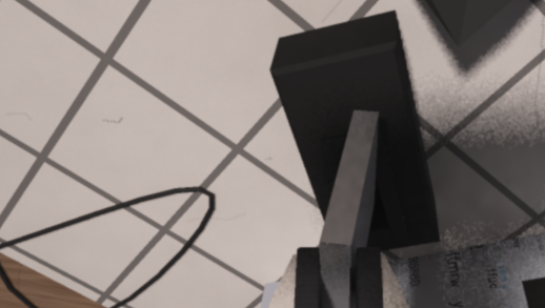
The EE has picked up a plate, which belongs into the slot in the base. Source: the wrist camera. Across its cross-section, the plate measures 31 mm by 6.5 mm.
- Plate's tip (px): (364, 159)
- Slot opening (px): (367, 192)
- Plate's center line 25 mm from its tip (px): (352, 216)
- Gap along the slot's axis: 9.4 mm
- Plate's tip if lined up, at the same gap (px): (366, 211)
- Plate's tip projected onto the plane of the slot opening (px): (365, 140)
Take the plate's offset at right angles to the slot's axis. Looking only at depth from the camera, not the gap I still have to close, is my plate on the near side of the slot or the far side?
It's on the near side.
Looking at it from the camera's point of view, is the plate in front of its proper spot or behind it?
front
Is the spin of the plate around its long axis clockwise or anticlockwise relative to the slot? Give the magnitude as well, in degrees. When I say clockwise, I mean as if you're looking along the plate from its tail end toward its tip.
15° clockwise
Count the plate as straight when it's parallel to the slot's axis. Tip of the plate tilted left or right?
Right
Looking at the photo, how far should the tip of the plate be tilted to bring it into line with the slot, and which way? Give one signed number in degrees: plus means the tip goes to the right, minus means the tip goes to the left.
-6°
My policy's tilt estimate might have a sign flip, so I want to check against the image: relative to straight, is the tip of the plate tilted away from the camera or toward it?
The tip is tilted toward the camera.
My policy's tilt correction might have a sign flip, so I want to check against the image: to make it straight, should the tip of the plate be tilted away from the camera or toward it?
The tip should be tilted away from the camera.
